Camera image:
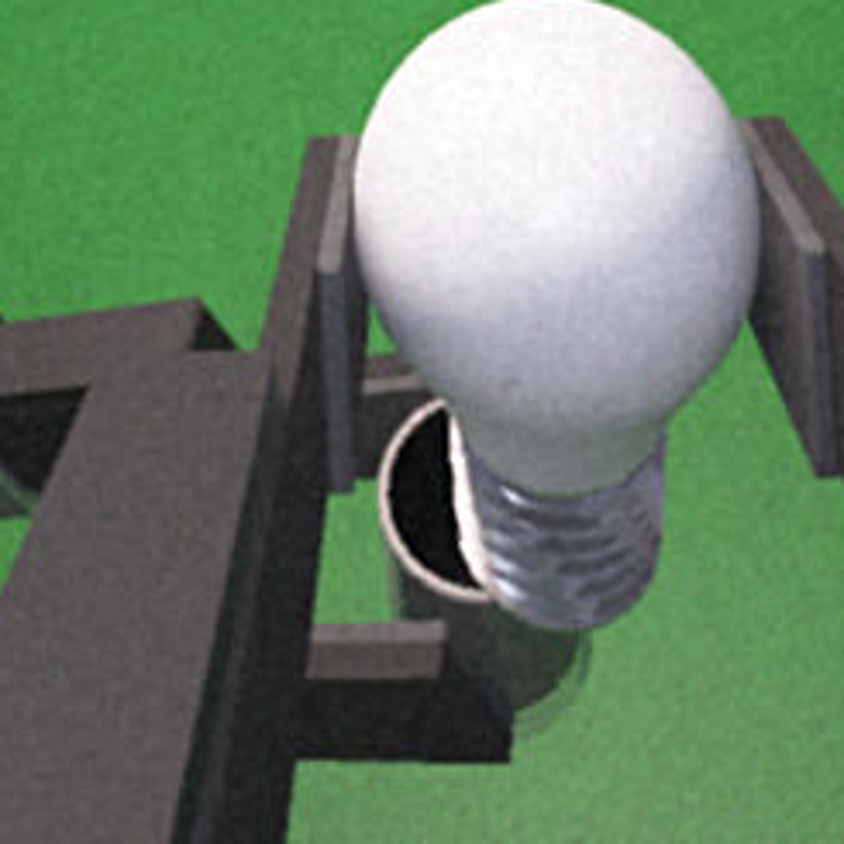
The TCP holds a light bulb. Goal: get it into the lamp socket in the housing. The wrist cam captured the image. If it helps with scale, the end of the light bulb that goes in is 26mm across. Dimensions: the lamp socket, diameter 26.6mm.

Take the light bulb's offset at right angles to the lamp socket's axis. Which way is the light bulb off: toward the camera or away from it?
Toward the camera, 11.1 mm.
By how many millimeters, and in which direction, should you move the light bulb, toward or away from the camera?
11.1 mm away from the camera
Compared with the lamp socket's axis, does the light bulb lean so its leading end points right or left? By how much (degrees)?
0 degrees
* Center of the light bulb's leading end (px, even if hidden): x=560, y=527
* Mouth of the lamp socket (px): x=483, y=487
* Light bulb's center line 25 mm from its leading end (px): x=557, y=390
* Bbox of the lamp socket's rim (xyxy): [386, 396, 580, 591]
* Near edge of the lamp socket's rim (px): x=485, y=591
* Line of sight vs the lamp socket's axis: 34 degrees
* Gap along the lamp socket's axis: 8.9 mm
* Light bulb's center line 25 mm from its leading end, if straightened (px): x=556, y=389
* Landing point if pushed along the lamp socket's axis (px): x=561, y=573
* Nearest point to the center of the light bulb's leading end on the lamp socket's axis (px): x=480, y=442
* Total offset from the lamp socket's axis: 14.8 mm
